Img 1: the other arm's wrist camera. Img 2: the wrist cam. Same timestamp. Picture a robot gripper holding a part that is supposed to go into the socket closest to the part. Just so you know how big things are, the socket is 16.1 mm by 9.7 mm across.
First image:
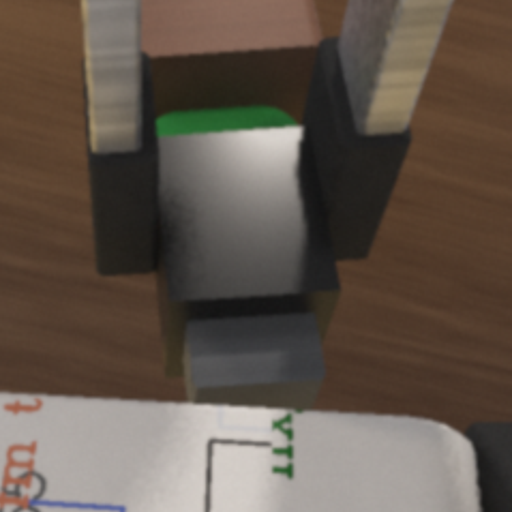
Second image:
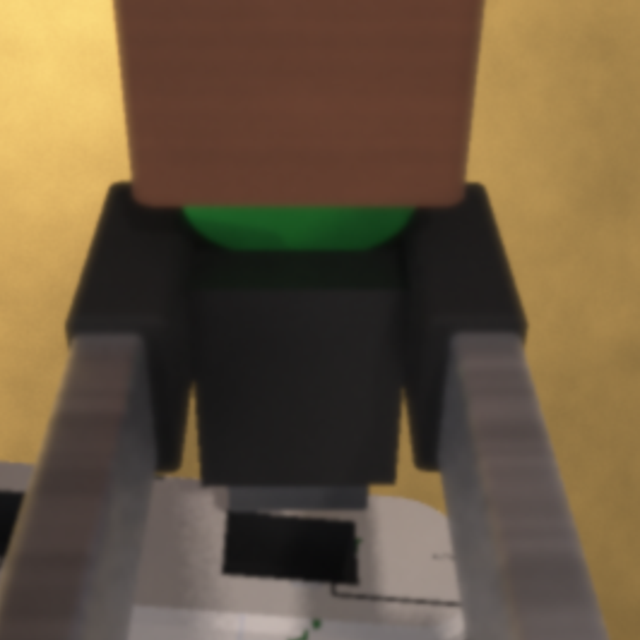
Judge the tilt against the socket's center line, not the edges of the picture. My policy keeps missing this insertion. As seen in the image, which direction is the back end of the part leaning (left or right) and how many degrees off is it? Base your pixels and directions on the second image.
Left, 8 degrees
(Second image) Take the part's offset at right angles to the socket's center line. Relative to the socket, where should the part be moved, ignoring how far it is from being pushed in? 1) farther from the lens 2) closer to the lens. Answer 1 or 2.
2
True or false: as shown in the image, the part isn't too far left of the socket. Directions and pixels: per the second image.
False
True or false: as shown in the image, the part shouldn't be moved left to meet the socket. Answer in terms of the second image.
True
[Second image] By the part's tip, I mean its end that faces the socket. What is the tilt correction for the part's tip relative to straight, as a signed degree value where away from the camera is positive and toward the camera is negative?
-3°
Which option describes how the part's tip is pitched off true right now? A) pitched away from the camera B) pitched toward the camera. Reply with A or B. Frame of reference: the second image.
A
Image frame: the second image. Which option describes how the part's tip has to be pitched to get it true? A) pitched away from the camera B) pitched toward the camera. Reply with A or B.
B
